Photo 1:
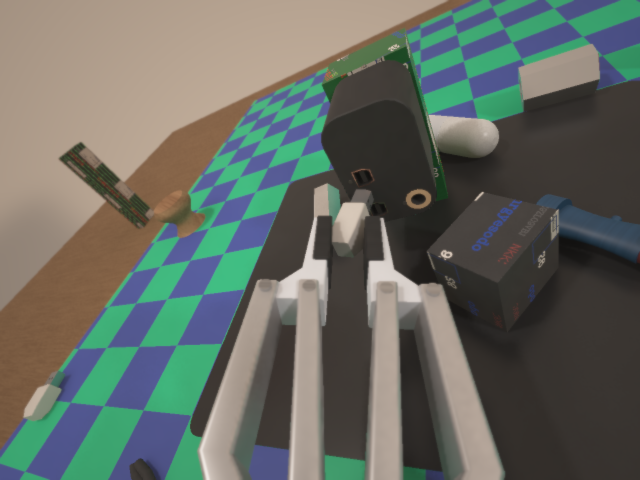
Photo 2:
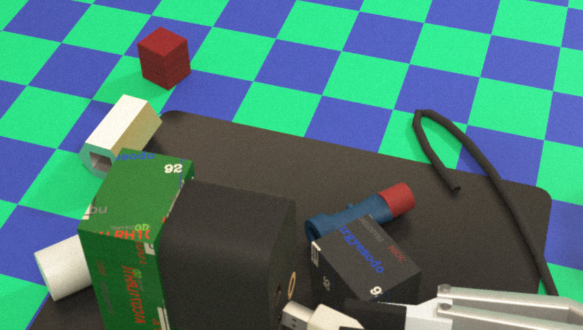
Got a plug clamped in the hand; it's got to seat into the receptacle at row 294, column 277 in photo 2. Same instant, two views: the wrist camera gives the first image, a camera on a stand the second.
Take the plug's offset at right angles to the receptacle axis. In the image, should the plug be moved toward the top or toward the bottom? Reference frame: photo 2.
Top
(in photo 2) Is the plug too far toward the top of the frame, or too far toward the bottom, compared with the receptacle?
Too far toward the bottom
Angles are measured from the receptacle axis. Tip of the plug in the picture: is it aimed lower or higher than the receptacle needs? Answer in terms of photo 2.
higher
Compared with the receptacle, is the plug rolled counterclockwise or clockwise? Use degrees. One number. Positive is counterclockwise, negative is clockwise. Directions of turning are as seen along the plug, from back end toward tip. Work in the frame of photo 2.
-7.2
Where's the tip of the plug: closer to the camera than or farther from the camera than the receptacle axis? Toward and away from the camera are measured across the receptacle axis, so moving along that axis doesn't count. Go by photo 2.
farther
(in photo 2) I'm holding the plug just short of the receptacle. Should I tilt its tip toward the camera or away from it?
Toward the camera.
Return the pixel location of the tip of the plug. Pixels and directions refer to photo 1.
[365, 195]
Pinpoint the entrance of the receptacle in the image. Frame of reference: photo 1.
[363, 177]
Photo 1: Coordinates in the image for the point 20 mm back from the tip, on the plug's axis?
[352, 225]
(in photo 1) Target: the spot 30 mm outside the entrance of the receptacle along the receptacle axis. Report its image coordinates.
[358, 220]
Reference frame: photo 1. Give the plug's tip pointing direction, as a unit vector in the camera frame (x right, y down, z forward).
[0.36, -0.76, 0.54]
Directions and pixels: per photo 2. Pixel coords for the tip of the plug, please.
[286, 310]
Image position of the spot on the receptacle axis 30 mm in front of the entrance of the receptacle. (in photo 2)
[352, 310]
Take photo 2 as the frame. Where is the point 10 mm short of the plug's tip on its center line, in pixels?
[308, 321]
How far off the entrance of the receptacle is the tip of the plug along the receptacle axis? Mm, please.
3.7 mm
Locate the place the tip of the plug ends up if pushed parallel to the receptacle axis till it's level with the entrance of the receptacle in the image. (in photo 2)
[276, 308]
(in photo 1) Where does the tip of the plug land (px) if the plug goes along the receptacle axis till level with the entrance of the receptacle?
[365, 190]
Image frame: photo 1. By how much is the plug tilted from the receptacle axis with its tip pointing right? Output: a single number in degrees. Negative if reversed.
+12.4
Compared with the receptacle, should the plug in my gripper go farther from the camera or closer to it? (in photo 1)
It should go closer to the camera.
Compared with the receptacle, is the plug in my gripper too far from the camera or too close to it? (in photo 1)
It's too far from the camera.
